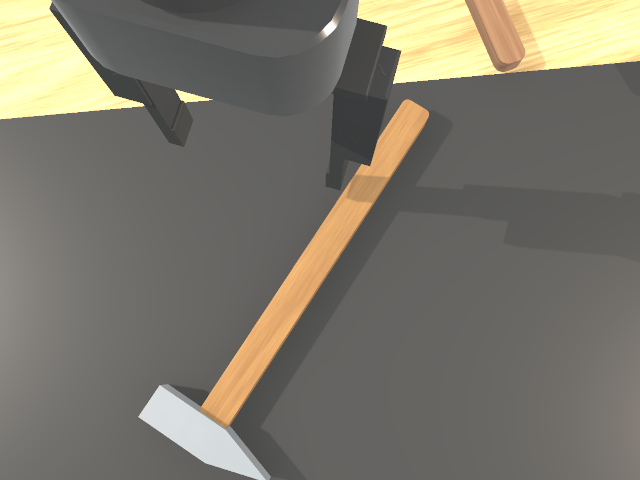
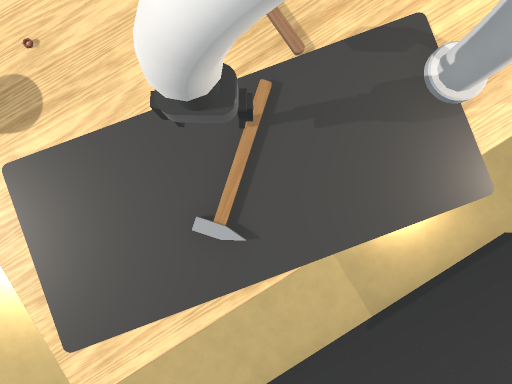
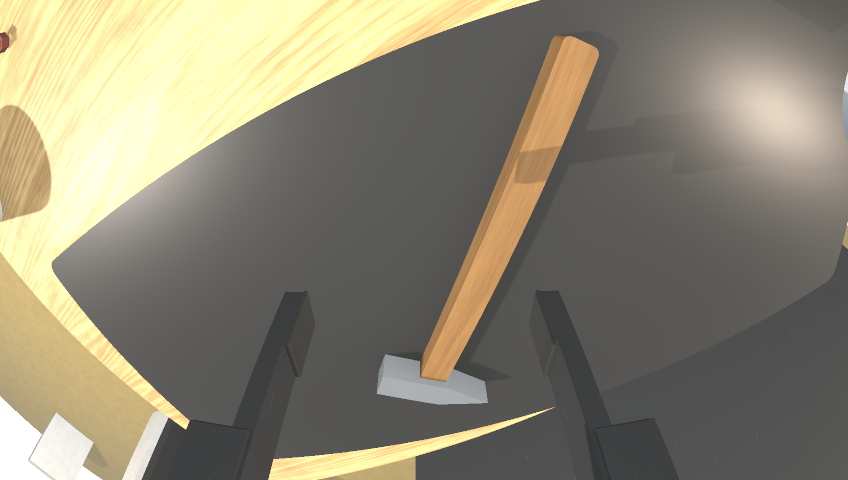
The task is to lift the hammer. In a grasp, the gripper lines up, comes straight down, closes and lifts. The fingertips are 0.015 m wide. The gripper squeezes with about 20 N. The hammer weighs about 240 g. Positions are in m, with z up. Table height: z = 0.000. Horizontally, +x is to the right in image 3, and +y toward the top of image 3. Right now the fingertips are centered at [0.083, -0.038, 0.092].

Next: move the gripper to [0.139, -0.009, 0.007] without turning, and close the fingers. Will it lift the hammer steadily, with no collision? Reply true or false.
false
